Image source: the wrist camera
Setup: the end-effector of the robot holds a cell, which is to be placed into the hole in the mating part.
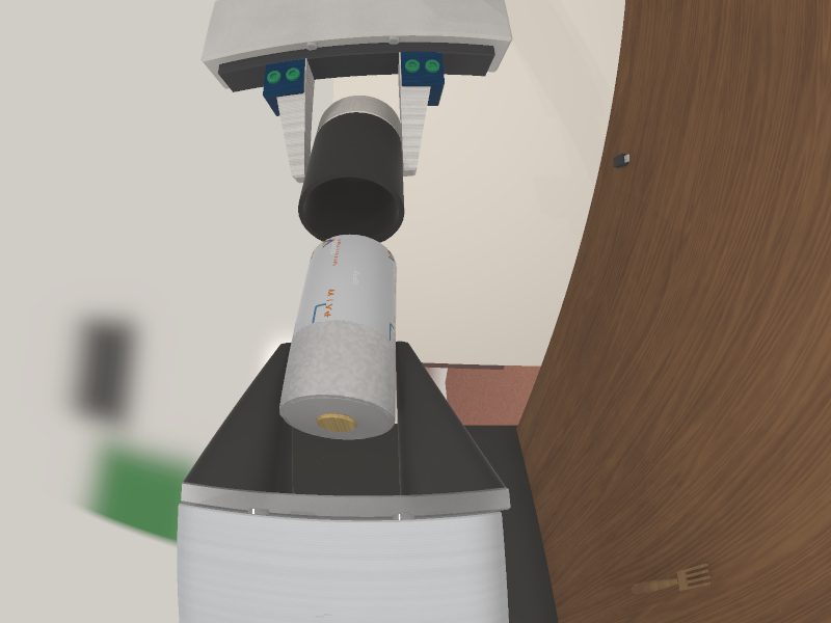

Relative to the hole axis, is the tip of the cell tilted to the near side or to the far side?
Far side

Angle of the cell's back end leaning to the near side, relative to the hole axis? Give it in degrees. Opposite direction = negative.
+8

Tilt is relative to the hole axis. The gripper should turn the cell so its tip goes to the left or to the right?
So the tip goes to the left.

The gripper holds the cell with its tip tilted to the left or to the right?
The tip is tilted to the right.

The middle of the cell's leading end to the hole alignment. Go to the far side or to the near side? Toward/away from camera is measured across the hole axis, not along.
Near side

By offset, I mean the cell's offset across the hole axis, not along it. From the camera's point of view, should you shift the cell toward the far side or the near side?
The near side
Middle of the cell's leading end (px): [353, 267]
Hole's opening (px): [350, 214]
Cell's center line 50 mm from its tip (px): [339, 386]
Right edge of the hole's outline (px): [398, 217]
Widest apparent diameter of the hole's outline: 95 px
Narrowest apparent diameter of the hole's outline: 67 px
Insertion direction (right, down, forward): [-0.05, -0.86, 0.51]
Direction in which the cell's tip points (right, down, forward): [-0.02, -0.78, 0.63]
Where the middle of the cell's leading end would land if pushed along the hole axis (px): [354, 246]
